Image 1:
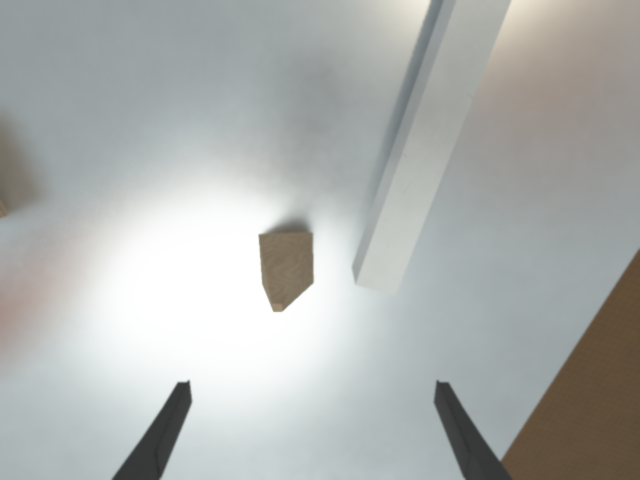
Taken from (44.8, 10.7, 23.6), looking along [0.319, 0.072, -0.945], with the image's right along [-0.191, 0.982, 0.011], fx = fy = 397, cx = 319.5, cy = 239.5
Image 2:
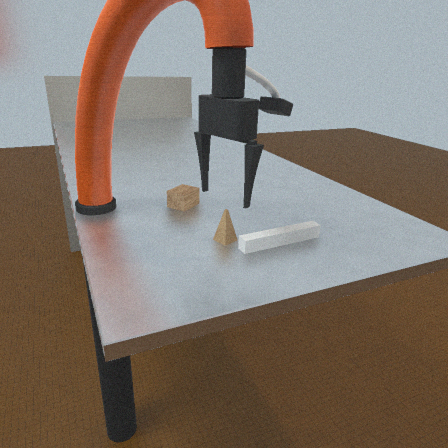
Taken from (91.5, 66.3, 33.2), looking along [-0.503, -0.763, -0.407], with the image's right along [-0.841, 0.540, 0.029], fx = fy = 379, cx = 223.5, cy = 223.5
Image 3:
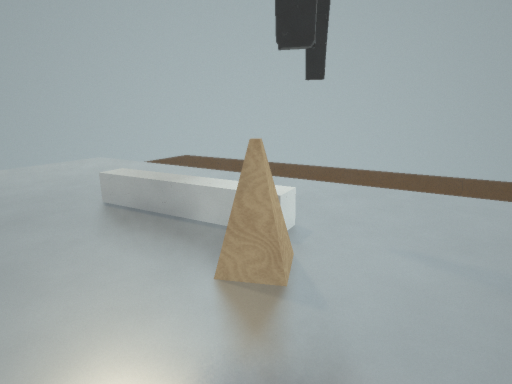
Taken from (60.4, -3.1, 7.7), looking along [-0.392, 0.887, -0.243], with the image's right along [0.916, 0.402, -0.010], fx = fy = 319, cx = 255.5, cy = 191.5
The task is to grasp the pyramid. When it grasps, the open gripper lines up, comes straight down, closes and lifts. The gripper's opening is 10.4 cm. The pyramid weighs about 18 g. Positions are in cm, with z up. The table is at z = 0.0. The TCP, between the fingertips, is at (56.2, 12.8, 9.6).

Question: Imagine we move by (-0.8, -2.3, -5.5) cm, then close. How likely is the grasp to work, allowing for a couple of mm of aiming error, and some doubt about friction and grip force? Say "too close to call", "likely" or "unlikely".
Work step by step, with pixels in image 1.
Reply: Open fingertips: (179, 303) and (369, 304)
Their height above the table: 4.1 cm
Way in: clear.
The fingers overlap it by 1.7 cm from their tips.
Width at the pads: 1.5 cm
Once gripped, the pads press on it about 15° from head-on.
Weight: about 18 g
Center of mass: (284, 270), 0.6 cm horizontally from the middle of where it's gripped
The pads can hold that.
Answer: likely
